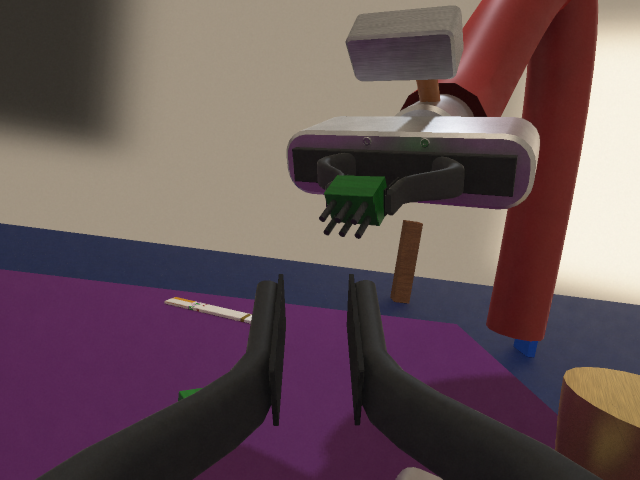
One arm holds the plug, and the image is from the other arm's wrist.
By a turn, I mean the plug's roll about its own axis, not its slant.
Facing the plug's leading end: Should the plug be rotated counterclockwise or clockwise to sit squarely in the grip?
clockwise
